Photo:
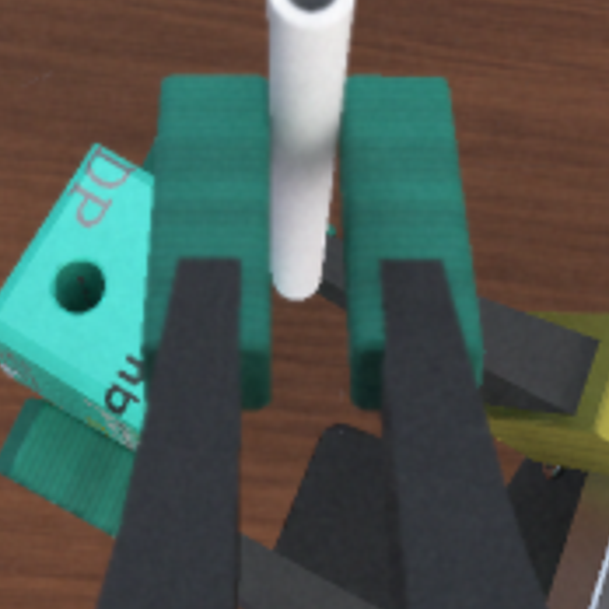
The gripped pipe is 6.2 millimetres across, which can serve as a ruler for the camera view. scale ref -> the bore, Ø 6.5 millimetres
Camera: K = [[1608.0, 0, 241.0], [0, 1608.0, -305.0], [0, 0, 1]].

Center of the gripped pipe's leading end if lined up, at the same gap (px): [78, 284]
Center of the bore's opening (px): [78, 285]
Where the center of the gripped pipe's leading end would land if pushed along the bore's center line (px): [296, 274]
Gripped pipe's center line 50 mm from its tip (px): [301, 172]
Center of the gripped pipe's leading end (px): [296, 274]
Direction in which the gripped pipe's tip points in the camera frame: [0.02, 0.51, 0.86]
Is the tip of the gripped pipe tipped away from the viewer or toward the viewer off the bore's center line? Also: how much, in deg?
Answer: Away, 5°
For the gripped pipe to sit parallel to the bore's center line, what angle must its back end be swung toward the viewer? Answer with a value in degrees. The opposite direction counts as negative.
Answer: -5
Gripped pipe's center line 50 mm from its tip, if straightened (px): [300, 132]
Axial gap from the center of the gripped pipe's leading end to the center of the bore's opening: 0.4 mm
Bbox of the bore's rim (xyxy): [53, 259, 104, 312]
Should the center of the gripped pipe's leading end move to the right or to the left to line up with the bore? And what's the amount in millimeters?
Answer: Left, 27.1 mm
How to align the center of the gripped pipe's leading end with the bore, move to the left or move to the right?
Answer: Left
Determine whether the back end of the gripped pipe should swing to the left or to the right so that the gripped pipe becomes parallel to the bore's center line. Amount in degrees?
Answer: Right, 1°
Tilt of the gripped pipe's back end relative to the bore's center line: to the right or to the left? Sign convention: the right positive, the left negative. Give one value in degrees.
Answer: -1
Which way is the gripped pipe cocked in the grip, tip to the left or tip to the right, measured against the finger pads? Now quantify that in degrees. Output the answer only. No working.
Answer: 0°
